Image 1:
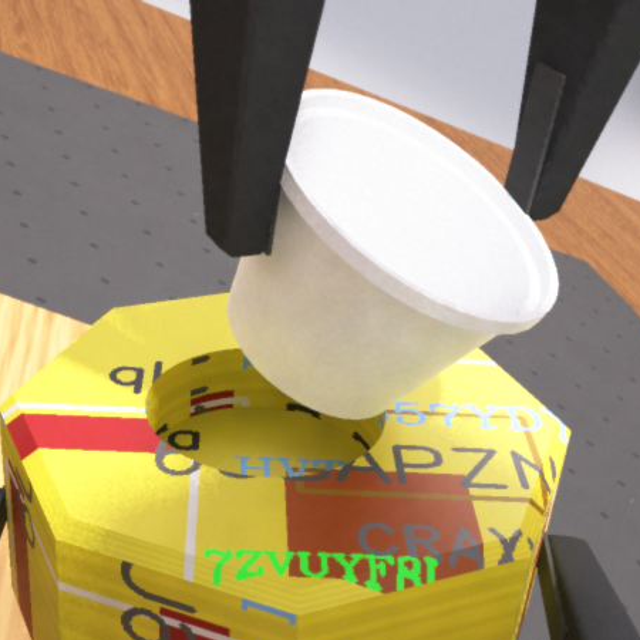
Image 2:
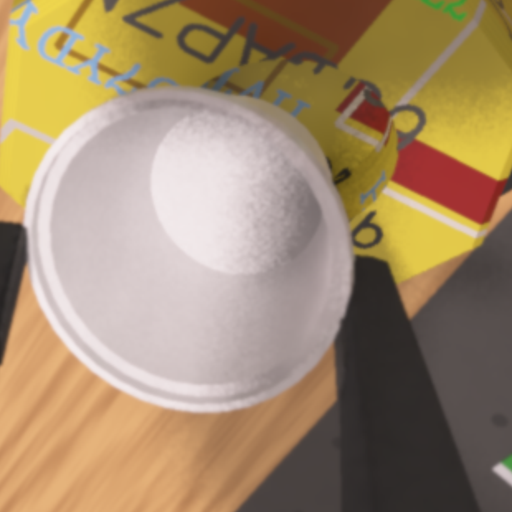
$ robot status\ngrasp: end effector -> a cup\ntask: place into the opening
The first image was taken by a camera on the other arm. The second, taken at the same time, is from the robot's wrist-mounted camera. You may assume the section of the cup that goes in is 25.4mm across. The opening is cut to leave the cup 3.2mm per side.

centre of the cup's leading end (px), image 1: (313, 343)
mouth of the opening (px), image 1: (265, 406)
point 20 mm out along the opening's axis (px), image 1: (275, 269)
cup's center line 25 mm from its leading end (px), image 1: (421, 200)
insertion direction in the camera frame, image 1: [-0.07, 0.84, 0.54]
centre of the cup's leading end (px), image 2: (237, 188)
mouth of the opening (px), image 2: (280, 153)
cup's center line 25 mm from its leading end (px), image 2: (181, 255)
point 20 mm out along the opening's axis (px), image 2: (286, 256)
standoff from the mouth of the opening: 8.6 mm
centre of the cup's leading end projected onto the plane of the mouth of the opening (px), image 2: (237, 146)
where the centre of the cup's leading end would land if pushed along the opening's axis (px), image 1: (308, 400)
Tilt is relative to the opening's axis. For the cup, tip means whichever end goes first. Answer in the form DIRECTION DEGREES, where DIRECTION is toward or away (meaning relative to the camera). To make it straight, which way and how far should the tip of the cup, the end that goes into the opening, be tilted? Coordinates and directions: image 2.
toward 23
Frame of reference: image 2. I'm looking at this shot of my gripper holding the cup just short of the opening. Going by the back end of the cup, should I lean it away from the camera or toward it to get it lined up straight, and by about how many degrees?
Away from the camera, 23°
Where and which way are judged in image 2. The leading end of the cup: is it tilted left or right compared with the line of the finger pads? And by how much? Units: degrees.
right, 15°
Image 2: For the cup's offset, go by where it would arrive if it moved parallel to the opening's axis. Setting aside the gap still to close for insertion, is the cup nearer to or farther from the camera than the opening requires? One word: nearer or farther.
nearer
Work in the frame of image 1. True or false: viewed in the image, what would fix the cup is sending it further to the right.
False
